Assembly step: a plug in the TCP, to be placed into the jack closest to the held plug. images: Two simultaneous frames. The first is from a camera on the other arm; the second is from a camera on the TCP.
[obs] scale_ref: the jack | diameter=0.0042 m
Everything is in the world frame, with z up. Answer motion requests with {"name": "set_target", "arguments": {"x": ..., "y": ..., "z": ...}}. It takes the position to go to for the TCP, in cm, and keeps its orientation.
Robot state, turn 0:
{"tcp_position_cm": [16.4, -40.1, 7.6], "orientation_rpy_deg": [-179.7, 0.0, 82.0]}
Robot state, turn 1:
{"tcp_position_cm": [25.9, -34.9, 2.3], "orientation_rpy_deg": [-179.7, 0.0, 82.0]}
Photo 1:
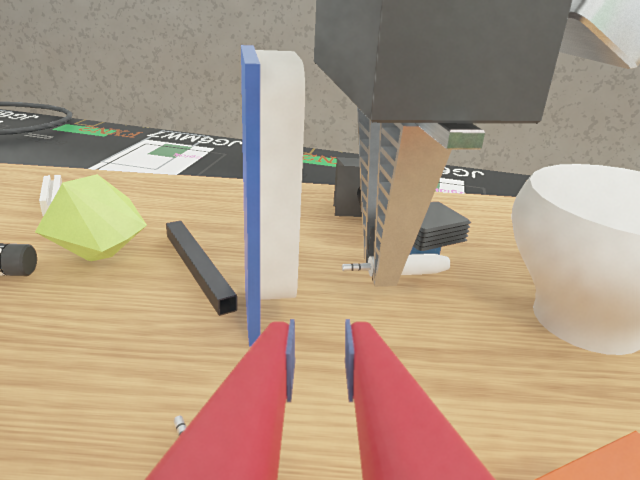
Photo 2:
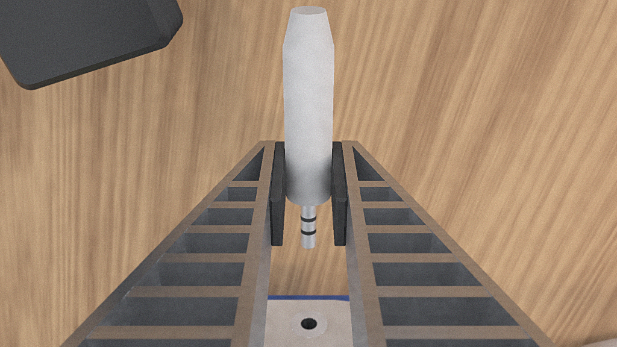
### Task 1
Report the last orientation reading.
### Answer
[-179.7, 0.0, 82.0]
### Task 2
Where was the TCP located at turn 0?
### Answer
[16.4, -40.1, 7.6]
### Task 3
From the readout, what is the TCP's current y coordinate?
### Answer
-34.9 cm
